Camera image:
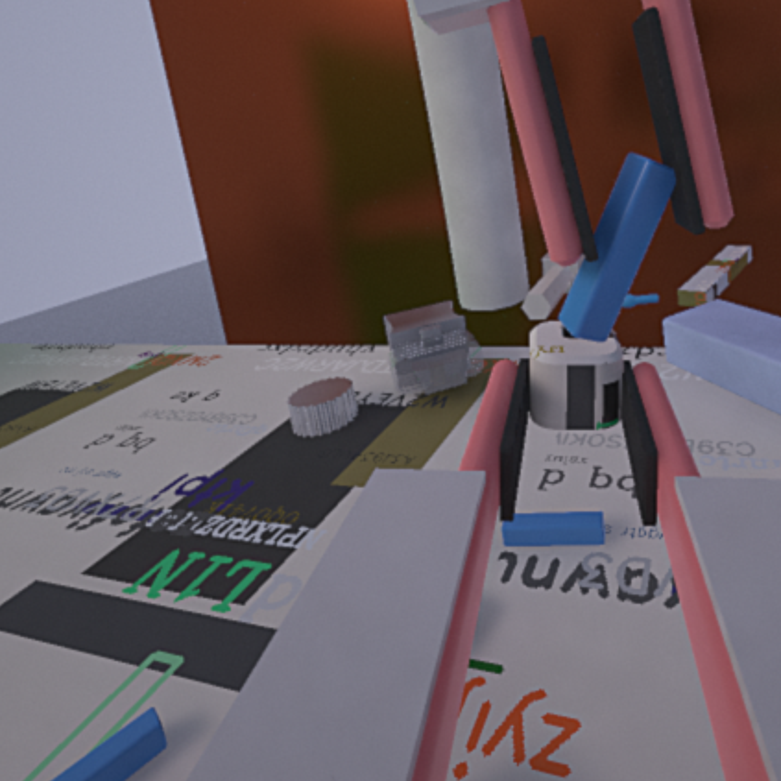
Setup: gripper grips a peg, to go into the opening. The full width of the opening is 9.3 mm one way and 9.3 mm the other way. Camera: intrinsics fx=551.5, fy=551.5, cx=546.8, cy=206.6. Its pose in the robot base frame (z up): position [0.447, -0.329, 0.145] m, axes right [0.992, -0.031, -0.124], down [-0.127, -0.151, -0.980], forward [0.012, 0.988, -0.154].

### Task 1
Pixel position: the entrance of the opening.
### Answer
(580,331)
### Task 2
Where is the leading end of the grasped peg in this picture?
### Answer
(581,331)
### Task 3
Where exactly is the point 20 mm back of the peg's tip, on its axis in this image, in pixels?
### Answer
(621,237)
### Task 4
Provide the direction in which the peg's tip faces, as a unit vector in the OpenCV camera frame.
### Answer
[-0.38, 0.92, 0.13]
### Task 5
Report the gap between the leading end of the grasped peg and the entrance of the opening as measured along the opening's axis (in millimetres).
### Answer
8
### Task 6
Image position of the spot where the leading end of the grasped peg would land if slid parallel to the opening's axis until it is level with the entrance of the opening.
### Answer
(580,371)
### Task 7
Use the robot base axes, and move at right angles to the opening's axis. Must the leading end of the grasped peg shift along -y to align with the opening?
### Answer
no
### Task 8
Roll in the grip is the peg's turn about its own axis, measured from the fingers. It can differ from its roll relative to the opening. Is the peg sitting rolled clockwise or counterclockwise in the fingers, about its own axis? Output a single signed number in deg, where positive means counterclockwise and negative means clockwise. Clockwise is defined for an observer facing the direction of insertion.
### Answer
24
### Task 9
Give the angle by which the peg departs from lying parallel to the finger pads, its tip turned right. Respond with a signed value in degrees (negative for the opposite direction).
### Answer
-36
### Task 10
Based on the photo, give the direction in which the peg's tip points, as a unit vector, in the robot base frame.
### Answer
[-0.49, 0.00, -0.87]
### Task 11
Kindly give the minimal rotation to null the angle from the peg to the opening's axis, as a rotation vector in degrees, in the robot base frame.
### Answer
[-1, -22, 0]
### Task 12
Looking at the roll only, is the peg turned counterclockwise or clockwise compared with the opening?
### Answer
counterclockwise
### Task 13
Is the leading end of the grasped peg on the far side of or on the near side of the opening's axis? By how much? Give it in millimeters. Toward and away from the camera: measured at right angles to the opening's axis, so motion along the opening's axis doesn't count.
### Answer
22 mm to the near side
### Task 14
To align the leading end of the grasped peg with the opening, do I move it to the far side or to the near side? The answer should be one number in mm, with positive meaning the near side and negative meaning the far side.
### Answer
-22
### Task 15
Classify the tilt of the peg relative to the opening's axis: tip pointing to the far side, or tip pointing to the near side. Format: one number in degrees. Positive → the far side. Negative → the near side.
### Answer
-2
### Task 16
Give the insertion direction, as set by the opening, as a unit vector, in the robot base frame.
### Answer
[-0.13, -0.01, -0.99]
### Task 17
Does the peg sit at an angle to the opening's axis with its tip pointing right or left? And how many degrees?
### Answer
22° left
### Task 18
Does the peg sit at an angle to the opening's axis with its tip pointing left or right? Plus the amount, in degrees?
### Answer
22° left
